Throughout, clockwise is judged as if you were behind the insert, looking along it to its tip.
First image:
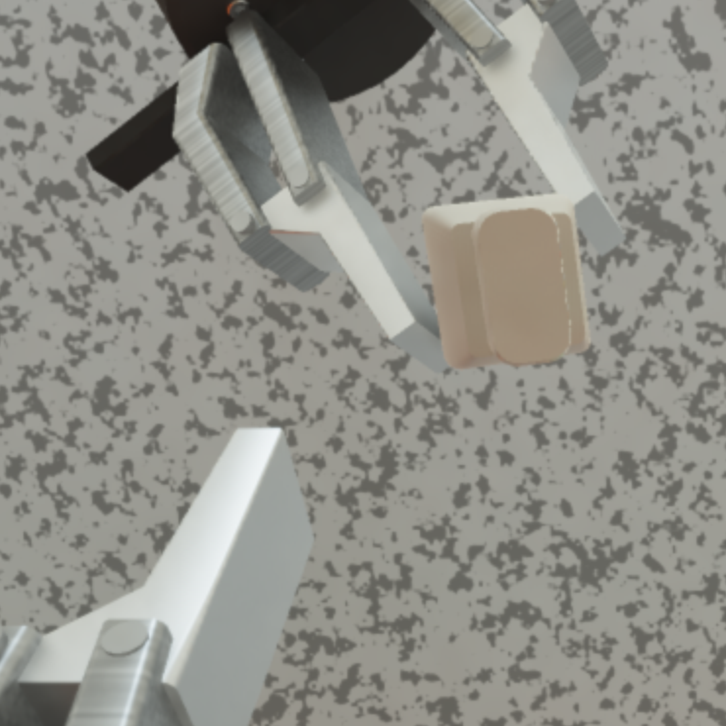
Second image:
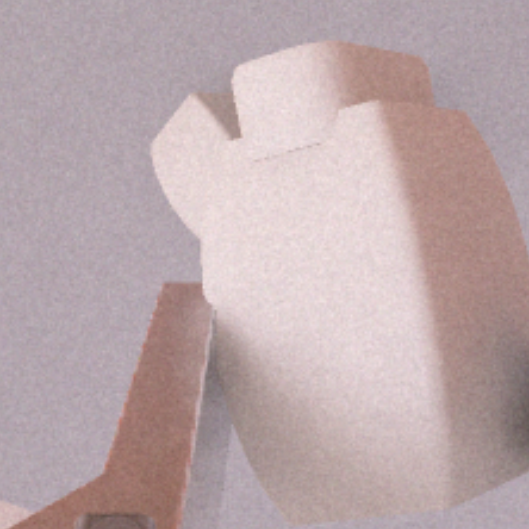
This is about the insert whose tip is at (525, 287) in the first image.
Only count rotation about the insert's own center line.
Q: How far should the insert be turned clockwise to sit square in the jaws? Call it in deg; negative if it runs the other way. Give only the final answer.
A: 29

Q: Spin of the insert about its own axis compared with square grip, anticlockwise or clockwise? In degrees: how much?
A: 29° anticlockwise
